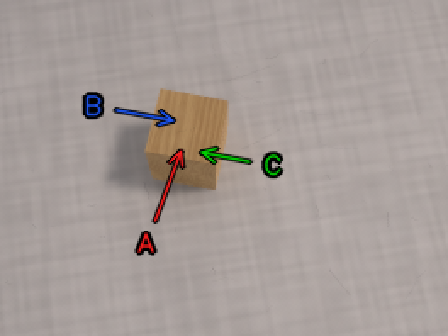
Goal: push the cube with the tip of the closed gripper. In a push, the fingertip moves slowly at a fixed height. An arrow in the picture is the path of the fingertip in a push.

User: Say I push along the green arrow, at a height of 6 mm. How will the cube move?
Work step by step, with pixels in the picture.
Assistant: The push goes from [249, 161] to [202, 152].
In the picture, it goes mostly left.
The center of mass is at [188, 141]. Projected to the push's height, it's at [190, 151].
The push's line passes through the center of mass.
Pushing left, through the center of mass, slides it with almost no turn.
Answer: It slides along with almost no turn.
